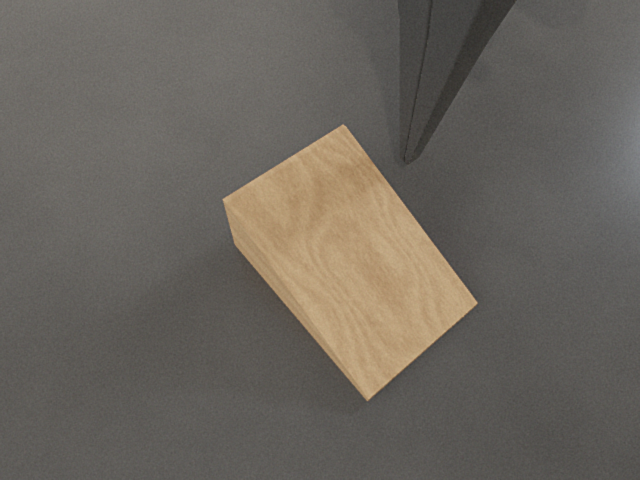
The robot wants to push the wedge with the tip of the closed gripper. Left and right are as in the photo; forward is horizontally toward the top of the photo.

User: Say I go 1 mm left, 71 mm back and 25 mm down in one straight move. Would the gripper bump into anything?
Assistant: Yes
